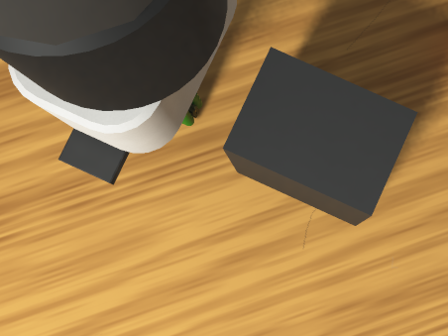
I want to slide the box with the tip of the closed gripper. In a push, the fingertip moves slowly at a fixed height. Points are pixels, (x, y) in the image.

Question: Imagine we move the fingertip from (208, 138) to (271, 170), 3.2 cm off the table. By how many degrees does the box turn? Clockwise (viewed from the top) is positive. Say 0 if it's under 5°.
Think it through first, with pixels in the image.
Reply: In the image, it goes mostly right.
The center of mass is at (317, 145).
The push's line passes below the center of mass.
Pushing right, below the center of mass, turns it counterclockwise.
Answer: -14
